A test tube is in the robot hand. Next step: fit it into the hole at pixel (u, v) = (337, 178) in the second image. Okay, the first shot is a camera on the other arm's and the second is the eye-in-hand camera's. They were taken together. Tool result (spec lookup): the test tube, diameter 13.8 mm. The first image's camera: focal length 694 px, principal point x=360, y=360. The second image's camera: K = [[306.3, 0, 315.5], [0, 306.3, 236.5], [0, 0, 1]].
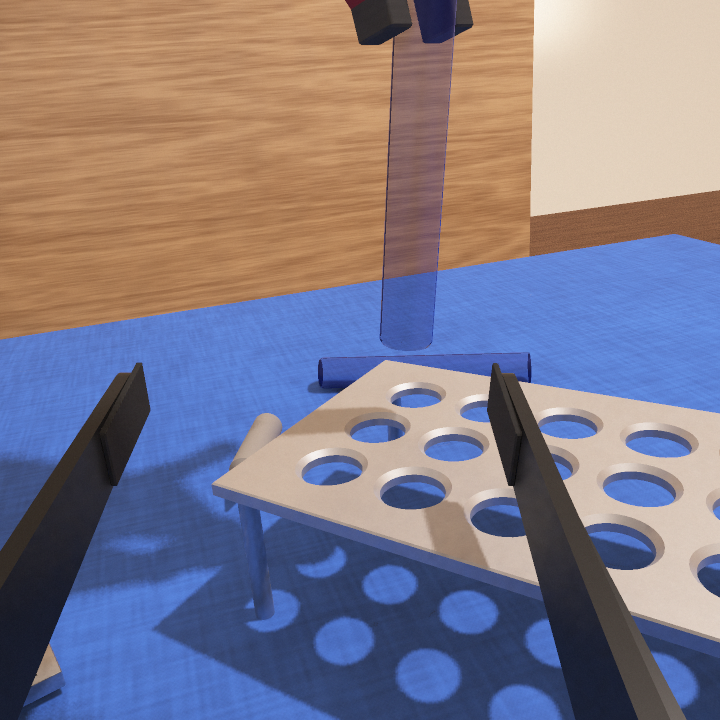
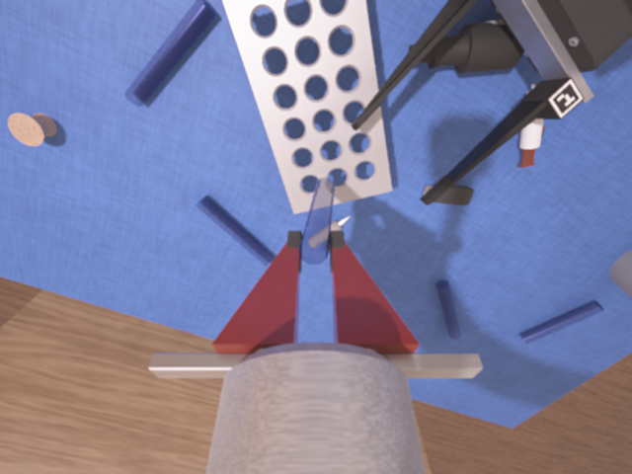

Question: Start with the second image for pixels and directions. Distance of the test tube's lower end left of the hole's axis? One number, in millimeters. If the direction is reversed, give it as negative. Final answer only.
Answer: 9.8
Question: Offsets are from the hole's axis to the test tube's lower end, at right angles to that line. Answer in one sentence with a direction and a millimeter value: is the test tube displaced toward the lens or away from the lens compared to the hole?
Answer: It is displaced 3.6 mm toward the lens.
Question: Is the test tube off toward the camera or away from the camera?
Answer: toward the camera
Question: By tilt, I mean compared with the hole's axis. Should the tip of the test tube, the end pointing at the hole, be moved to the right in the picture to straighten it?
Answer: No
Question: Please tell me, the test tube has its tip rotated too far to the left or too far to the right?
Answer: Too far to the right.
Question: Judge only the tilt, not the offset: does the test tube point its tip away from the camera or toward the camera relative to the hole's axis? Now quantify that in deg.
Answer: away, 3.8 degrees
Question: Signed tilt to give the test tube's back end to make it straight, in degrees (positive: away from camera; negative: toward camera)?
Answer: +3.8°
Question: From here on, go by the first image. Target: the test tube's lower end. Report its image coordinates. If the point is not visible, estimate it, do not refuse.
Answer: x=405, y=343
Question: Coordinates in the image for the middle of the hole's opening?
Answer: x=377, y=426
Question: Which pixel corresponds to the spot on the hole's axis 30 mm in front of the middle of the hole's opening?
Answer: x=369, y=319
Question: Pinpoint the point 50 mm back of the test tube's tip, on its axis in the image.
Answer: x=417, y=142
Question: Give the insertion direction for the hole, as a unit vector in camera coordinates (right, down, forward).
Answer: [0.07, 0.93, 0.37]
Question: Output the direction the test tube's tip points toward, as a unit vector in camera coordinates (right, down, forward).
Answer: [-0.03, 0.94, 0.35]
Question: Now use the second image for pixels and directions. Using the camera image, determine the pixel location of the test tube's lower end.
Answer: x=325, y=186
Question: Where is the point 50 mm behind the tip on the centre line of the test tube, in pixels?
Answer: x=320, y=215
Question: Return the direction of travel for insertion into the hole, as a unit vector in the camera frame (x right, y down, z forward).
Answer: [-0.01, -0.53, 0.85]
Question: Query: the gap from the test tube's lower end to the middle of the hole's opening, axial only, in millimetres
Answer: 21.0 mm
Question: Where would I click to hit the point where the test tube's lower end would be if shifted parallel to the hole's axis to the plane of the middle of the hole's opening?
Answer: x=324, y=175
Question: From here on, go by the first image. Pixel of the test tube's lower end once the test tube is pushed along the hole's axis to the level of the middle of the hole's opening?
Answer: x=409, y=415
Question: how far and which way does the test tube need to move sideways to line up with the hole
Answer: 8.7 mm left
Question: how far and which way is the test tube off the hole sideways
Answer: 8.7 mm right
